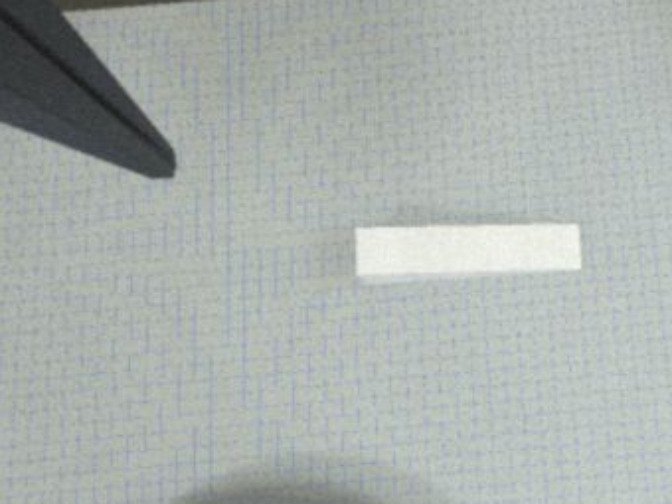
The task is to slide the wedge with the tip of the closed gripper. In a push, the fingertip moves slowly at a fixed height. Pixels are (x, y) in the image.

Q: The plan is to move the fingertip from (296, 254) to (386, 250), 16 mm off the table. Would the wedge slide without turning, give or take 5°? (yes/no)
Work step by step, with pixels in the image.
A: In the image, it goes mostly right.
The center of mass is at (445, 253). Projected to the push's height, it's at (441, 248).
The push's line passes through the center of mass.
Pushing right, through the center of mass, slides it with almost no turn.
Answer: yes
